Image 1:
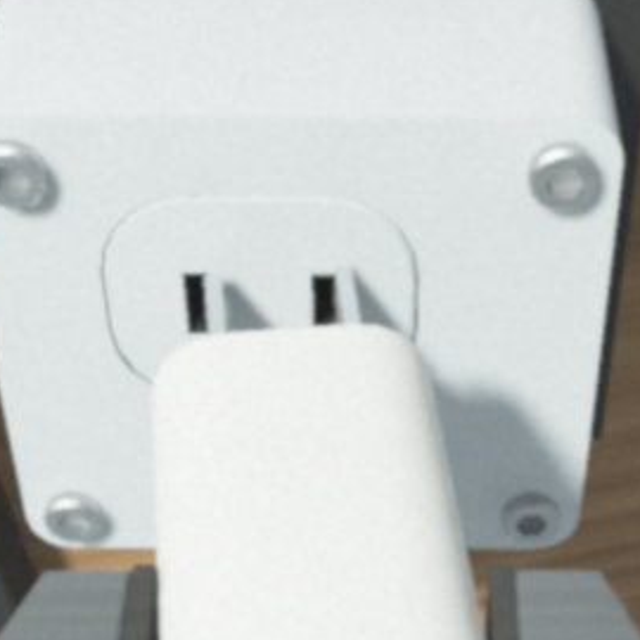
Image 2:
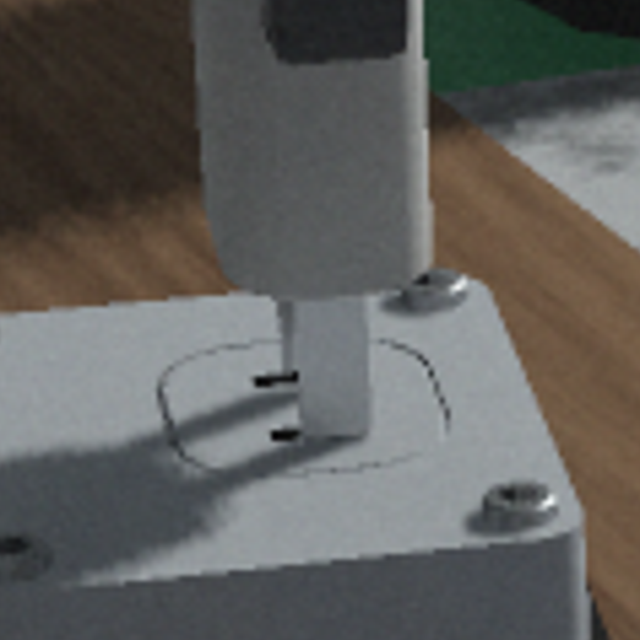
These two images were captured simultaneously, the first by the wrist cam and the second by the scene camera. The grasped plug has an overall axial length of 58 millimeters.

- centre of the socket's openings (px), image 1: [261, 304]
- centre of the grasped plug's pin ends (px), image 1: [278, 294]
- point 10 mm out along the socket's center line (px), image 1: [256, 367]
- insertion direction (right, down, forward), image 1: [0.00, -0.74, 0.67]
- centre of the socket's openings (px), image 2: [303, 404]
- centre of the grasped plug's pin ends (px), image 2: [326, 401]
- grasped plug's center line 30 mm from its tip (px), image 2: [311, 113]
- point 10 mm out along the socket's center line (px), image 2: [295, 305]
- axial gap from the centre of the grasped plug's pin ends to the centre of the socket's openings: 1 mm
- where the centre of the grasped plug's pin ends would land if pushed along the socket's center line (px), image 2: [326, 410]
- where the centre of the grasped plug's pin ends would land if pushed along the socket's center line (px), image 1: [279, 288]
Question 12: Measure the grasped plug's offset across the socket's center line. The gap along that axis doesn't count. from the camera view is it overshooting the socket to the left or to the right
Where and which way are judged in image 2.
to the right
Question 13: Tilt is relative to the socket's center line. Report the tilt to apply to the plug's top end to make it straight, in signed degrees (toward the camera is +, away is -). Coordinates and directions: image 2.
-6°
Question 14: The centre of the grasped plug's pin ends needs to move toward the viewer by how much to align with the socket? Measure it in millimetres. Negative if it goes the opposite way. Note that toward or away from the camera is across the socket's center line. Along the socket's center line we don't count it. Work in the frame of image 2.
-2
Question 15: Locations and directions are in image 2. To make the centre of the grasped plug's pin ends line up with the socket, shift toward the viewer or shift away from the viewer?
away
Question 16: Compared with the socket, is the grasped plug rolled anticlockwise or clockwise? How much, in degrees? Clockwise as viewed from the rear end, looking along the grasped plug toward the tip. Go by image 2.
0 degrees
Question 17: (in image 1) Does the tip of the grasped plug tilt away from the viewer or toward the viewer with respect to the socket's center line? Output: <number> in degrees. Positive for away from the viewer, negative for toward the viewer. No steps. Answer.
1
